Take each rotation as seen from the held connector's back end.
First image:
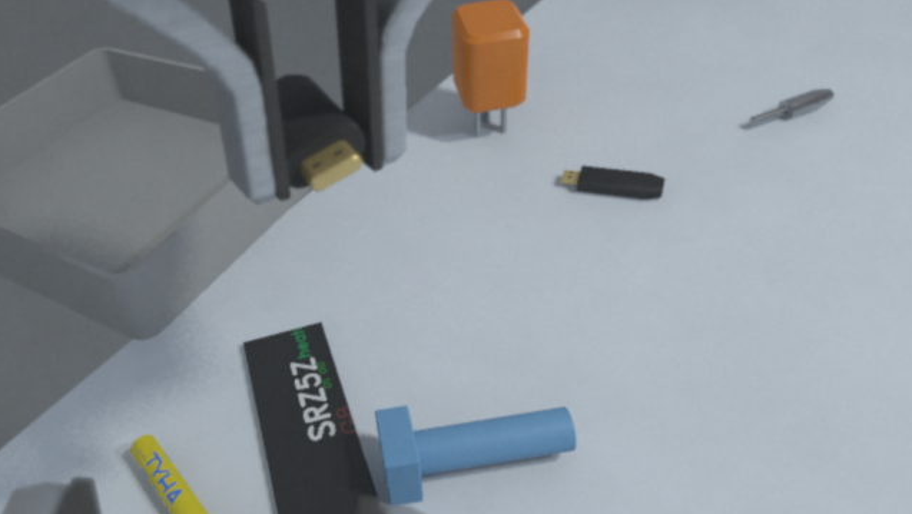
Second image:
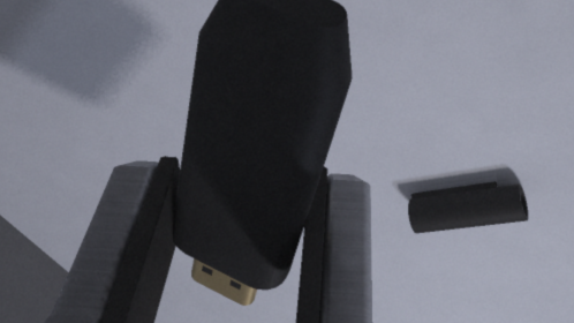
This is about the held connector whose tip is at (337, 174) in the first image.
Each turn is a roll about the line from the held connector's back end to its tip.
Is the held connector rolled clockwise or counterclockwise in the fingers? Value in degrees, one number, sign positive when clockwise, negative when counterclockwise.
+18.4
